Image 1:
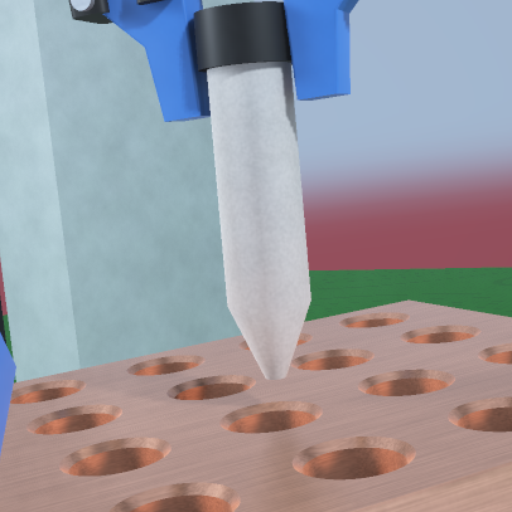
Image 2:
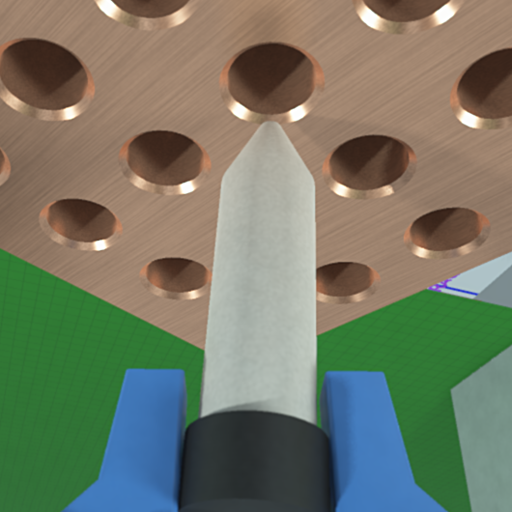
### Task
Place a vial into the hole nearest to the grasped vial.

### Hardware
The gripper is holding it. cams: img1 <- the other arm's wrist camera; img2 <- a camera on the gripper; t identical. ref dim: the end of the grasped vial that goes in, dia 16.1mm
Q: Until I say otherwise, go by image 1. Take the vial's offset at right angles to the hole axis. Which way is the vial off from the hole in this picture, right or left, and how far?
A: Right, 1.8 mm

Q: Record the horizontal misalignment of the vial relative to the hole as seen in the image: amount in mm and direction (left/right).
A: 1.8 mm right

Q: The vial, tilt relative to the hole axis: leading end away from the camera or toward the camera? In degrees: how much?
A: 1 deg away

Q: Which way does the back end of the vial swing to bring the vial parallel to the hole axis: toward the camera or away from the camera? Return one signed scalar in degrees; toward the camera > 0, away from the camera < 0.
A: -1

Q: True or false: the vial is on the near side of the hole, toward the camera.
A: False

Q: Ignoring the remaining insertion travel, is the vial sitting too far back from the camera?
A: Yes.

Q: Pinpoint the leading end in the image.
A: (275, 377)

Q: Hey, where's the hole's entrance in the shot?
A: (271, 416)

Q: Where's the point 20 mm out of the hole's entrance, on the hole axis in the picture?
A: (258, 310)

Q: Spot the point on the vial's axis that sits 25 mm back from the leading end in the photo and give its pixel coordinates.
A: (264, 248)

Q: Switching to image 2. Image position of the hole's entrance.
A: (271, 85)

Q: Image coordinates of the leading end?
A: (270, 129)

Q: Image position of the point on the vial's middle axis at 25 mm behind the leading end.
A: (265, 235)

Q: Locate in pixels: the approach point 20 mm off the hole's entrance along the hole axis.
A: (272, 164)

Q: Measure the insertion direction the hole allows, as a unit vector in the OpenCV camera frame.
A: [0.04, -0.80, 0.60]

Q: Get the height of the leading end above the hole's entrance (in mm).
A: 6.1

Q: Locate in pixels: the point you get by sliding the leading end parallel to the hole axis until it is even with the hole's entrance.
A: (270, 106)

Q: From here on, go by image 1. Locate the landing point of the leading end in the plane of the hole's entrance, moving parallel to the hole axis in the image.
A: (279, 408)
